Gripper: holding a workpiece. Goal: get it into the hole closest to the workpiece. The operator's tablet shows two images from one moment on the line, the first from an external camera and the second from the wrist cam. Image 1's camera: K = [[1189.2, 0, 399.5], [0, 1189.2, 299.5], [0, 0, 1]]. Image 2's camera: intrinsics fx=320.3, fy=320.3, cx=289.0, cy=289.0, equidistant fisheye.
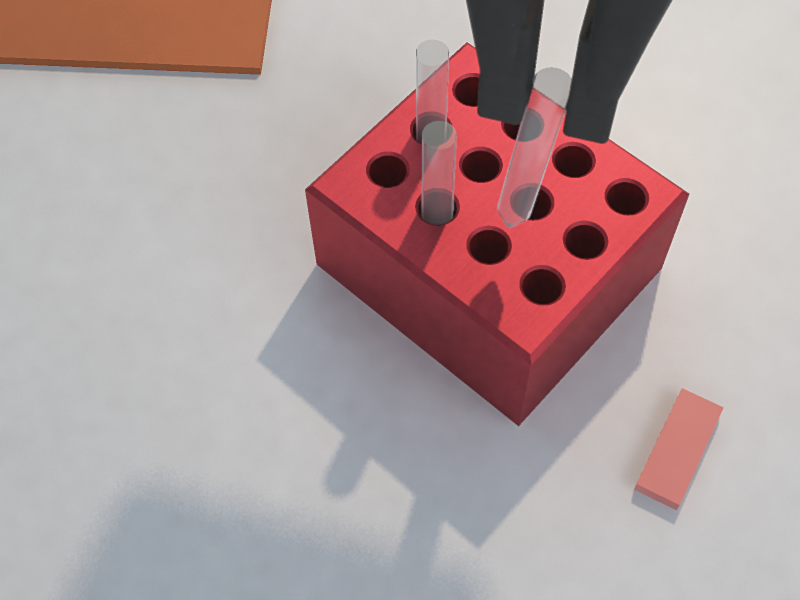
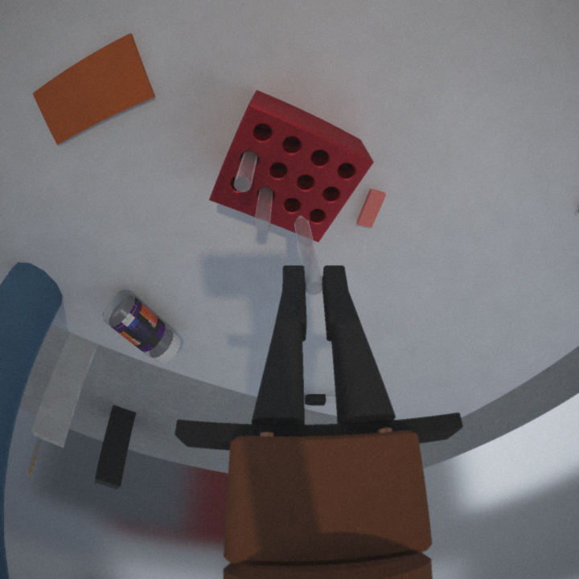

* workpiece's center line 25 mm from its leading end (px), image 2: [305, 243]
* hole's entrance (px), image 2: [292, 205]
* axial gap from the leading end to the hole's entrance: 12.3 mm
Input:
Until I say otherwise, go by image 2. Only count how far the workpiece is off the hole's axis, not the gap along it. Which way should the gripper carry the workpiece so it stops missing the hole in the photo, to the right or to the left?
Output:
It should carry it to the left.
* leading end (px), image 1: [509, 224]
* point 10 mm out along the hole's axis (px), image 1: [491, 224]
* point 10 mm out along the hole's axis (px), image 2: [292, 214]
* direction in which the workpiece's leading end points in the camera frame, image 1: [-0.07, 0.43, 0.90]
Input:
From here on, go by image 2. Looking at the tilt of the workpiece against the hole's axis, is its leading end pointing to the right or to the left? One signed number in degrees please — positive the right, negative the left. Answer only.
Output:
-5
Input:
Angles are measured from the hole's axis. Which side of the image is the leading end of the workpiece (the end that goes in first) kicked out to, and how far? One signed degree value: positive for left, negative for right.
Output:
5°
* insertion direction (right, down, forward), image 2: [0.00, -0.71, 0.70]
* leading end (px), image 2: [300, 216]
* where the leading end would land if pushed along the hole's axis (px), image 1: [506, 249]
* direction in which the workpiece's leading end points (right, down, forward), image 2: [-0.09, -0.71, 0.69]
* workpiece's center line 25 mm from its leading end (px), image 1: [526, 169]
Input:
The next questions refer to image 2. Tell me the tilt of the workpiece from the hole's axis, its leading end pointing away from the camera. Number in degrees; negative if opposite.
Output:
-1
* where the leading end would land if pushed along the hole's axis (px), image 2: [299, 206]
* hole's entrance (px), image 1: [489, 245]
